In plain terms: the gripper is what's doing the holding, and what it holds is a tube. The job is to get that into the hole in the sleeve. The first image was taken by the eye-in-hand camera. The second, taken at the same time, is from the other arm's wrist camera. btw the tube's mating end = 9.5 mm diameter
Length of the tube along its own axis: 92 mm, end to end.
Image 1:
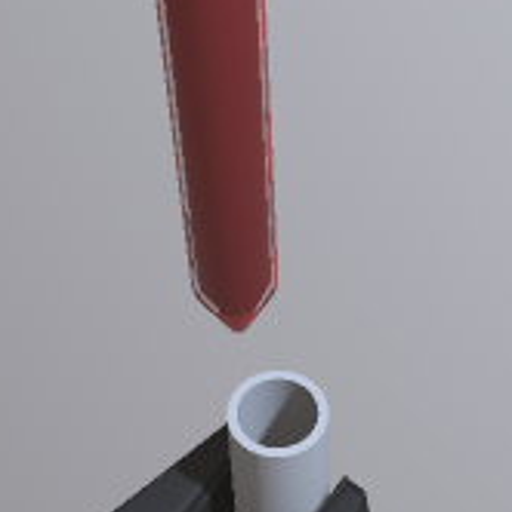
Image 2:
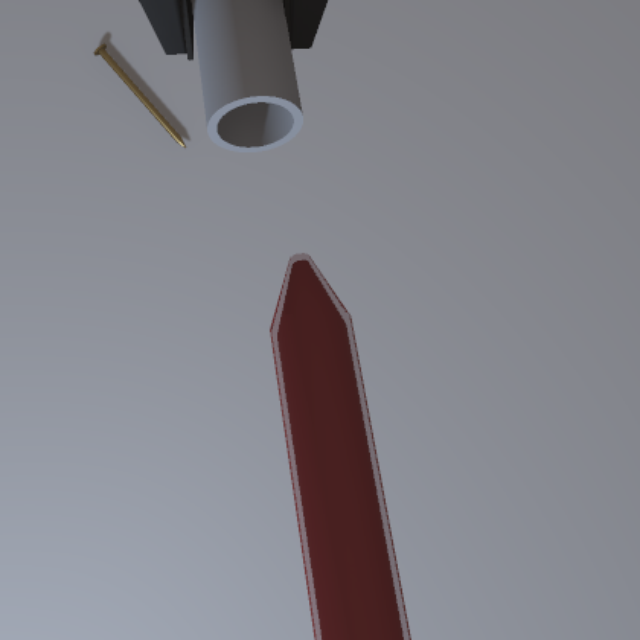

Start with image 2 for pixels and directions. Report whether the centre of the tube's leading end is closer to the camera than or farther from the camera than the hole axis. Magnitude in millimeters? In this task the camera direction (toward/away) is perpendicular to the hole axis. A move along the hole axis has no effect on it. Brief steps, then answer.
Image 2: tip at (299, 257), hole at (255, 125)
Image 1: tip at (238, 324), hole at (277, 413)
Let g be the gap along the axis, d the offset away from image 2's camera, and s the offset to the right in image 2
s ≈ 2.9 mm
In image 2 it looks 15.7 mm out along the axis: 0.83 g + 0.55 d - 0.01 s = 15.7
In image 1 it looks -4.0 mm across the axis (right is positive): 0.56 d - 0.83 s = -4.0
Solving: g = 20.8 mm, d = -2.8 mm
Final answer: 2.8 mm closer
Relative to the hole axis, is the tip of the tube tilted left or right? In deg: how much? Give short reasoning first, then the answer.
Tip at (299, 257)
30 mm back along its center line: (342, 516)
If it were straight, that would be at (341, 517)
The difference has a component of 1.3 px right
At about 9.55 px/mm, that's 1.3 / 9.55 = 0.1 mm
Its back end leans asin(0.1 / 30) = 0° that way
Final answer: 0 degrees
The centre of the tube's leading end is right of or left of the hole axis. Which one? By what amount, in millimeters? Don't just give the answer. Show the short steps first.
Tip at (299, 257), hole at (255, 125)
Gap along the axis ≈ 20.8 mm
Pushed straight in, it lands at (275, 109)
Its miss has a component of 22.6 px right
Scale that way ≈ 7.72 px/mm
Offset = 22.6 / 7.72 = 2.9 mm
Final answer: 2.9 mm right
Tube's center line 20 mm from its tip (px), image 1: (229, 213)
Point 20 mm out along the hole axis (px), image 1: (274, 321)
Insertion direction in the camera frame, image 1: [-0.01, 0.57, 0.82]
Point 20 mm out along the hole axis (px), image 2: (276, 264)
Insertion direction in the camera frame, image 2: [-0.14, -0.93, 0.35]
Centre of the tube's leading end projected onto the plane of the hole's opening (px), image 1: (245, 419)
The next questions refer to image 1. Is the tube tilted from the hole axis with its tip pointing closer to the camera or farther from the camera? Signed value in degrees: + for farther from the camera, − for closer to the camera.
0
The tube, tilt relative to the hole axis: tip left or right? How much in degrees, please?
0 degrees
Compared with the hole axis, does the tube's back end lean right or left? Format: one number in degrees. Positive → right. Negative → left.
0
